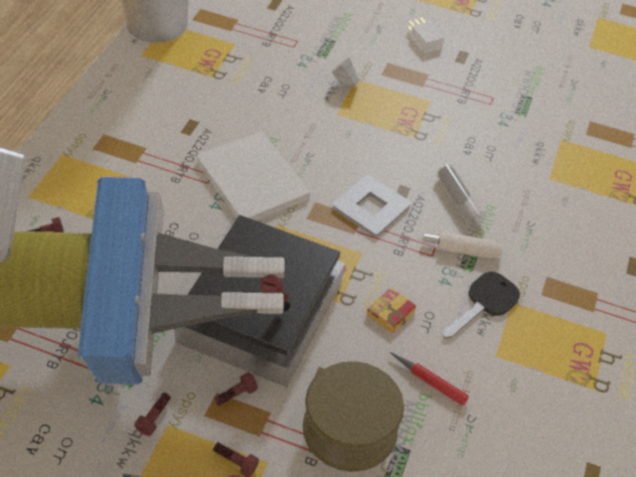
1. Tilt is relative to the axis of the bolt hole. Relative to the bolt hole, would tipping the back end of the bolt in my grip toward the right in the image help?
Yes
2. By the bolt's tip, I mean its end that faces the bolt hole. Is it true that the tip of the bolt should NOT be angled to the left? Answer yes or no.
no
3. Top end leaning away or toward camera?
toward
